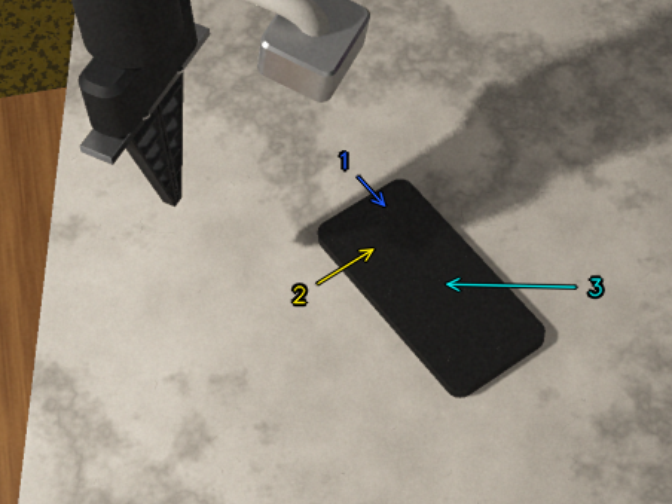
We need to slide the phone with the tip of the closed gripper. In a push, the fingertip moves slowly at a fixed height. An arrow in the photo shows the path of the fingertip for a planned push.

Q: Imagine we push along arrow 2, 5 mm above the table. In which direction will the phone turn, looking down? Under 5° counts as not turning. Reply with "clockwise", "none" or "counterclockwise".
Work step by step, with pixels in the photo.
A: The push goes from [317, 283] to [372, 249].
In the photo, it goes mostly right.
The center of mass is at [429, 284].
The push's line passes above the center of mass.
Pushing right, above the center of mass, turns it clockwise.
Answer: clockwise
